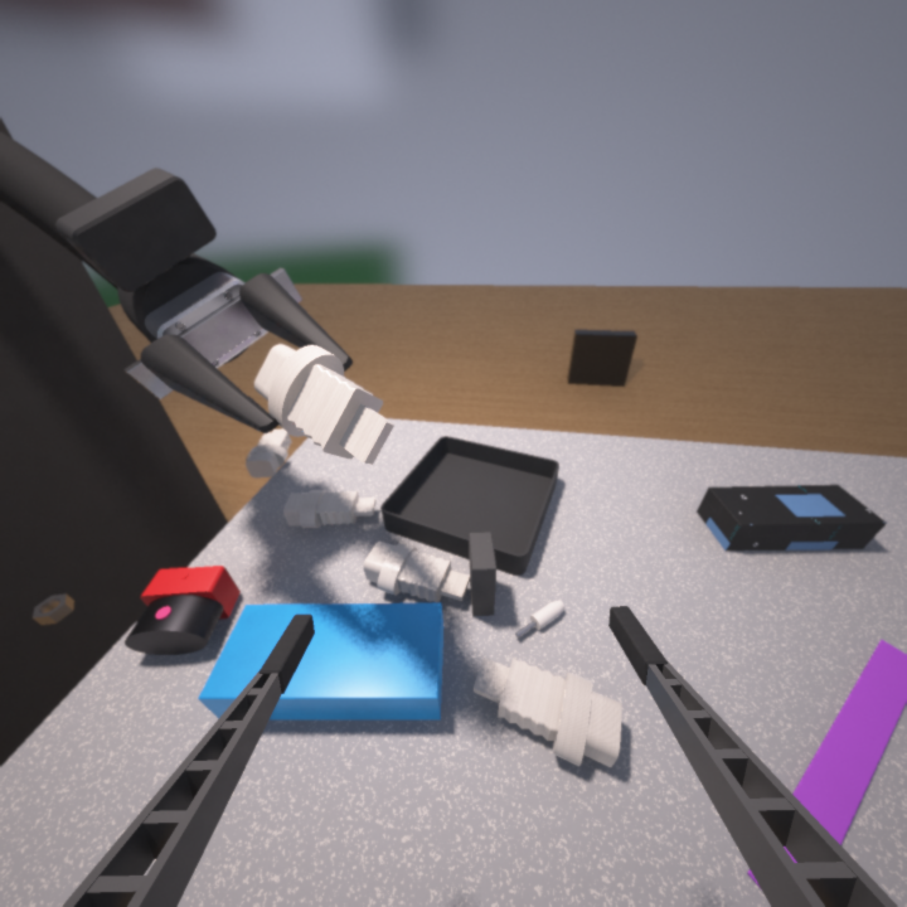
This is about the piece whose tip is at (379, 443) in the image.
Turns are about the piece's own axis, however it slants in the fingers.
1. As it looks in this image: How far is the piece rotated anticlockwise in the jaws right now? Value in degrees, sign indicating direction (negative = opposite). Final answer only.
27
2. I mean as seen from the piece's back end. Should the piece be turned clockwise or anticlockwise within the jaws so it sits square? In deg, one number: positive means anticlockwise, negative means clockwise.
27
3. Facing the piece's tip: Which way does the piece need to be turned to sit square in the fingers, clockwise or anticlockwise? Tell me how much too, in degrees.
27° clockwise
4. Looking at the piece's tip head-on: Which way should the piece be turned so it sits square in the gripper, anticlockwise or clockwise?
Clockwise
